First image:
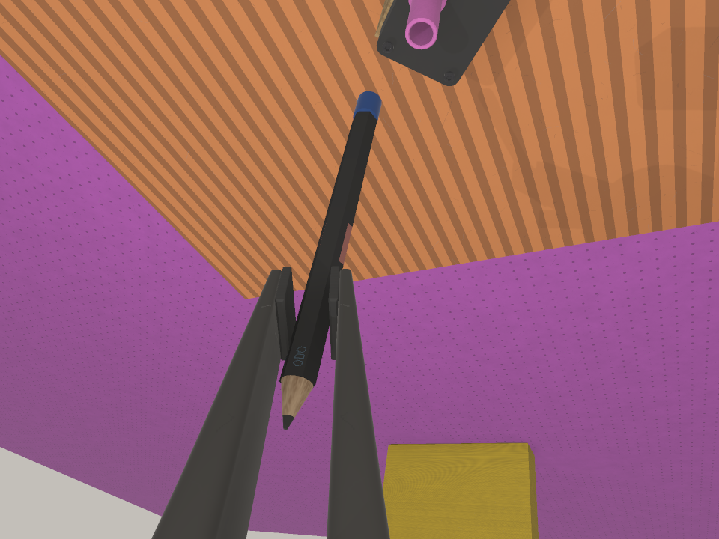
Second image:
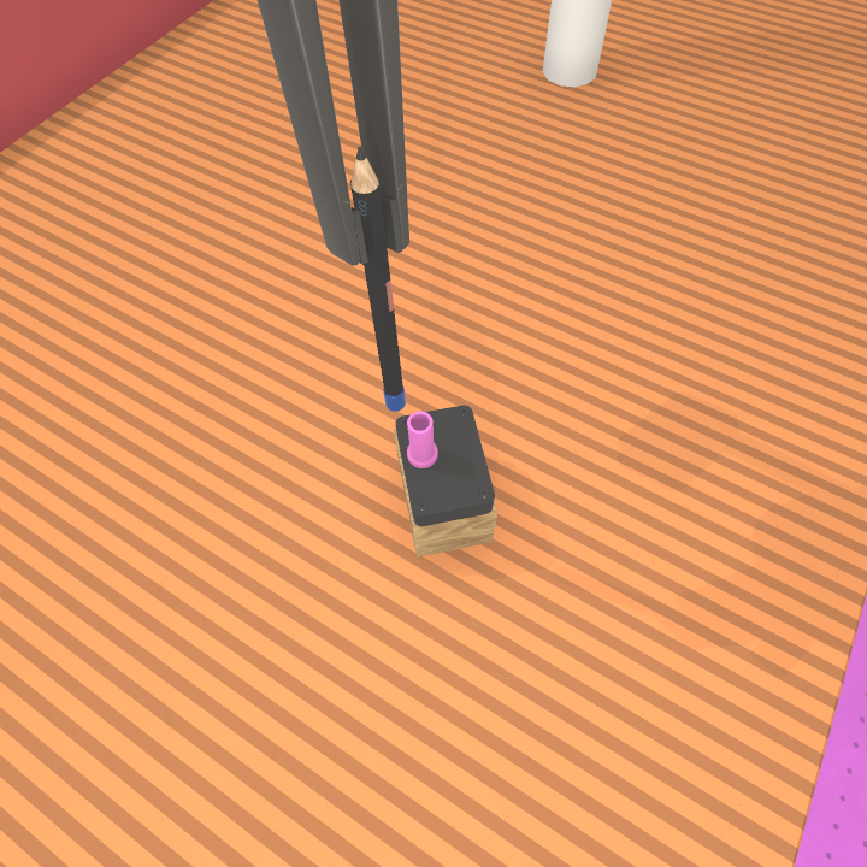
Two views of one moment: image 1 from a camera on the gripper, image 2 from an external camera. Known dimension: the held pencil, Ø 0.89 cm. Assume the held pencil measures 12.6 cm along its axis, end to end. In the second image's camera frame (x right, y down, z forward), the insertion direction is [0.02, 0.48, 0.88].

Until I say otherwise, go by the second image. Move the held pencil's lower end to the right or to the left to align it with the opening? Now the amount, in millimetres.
10.4 mm right
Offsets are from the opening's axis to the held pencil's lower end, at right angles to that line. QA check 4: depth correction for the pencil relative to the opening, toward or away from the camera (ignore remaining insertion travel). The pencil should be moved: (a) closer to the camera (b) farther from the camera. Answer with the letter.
b
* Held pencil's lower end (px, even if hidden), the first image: [370, 100]
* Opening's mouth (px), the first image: [421, 34]
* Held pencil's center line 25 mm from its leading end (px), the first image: [359, 142]
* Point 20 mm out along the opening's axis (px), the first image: [416, 60]
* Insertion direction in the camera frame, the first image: [0.16, -0.77, 0.61]
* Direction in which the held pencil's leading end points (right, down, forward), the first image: [0.16, -0.77, 0.61]
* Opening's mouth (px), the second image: [420, 421]
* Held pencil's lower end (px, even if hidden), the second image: [395, 403]
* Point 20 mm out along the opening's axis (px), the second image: [418, 400]
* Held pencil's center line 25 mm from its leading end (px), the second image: [391, 371]
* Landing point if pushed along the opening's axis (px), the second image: [401, 445]
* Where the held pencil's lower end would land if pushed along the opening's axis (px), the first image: [383, 46]
